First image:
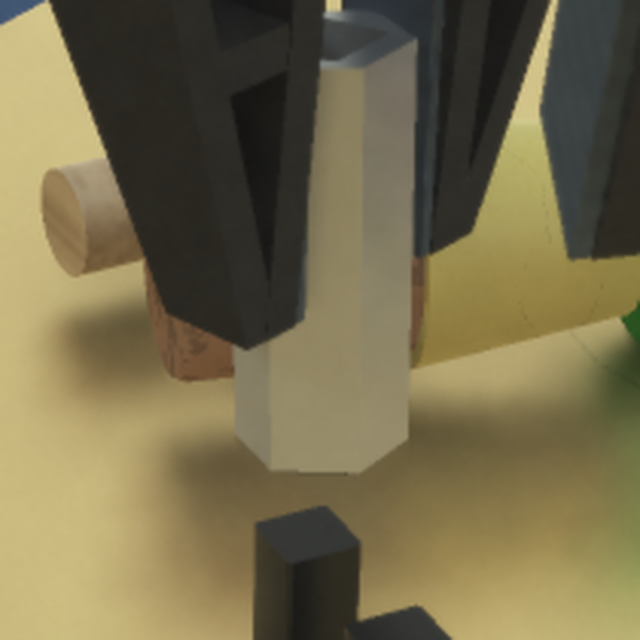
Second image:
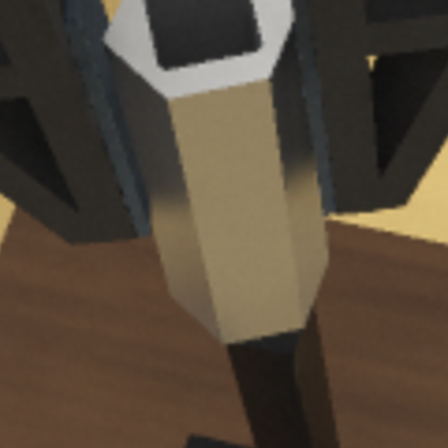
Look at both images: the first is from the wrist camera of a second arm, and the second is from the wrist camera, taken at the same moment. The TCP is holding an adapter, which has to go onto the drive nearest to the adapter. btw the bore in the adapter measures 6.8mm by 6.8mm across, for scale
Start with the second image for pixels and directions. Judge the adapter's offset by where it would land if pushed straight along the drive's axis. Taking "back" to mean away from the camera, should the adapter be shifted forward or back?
back
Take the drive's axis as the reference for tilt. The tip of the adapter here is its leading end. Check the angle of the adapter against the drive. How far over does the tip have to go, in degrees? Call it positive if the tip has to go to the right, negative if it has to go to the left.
+1.7°
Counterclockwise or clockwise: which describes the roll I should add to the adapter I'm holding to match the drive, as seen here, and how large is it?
Clockwise, 28.5°.
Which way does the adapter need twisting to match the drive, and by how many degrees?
Clockwise, 28.5°
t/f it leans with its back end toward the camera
false
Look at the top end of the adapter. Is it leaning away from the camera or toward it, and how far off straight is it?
Away from the camera, 2.9 degrees
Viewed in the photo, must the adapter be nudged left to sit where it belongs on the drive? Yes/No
No
